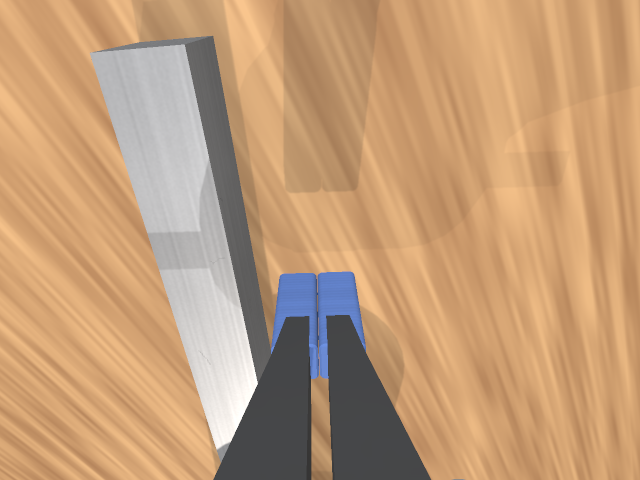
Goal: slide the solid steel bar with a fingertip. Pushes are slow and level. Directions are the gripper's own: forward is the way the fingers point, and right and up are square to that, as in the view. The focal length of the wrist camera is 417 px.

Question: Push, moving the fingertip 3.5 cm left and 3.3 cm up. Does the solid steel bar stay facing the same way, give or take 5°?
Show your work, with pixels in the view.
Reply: The push goes from (317, 287) to (179, 187).
In the view, it goes mostly left.
The center of mass is at (217, 284). Projected to the push's height, it's at (213, 296).
The push's line passes above the center of mass.
Pushing left, above the center of mass, turns it counterclockwise.
Answer: No

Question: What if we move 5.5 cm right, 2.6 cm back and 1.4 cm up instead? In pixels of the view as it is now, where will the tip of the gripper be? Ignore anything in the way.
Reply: (555, 298)
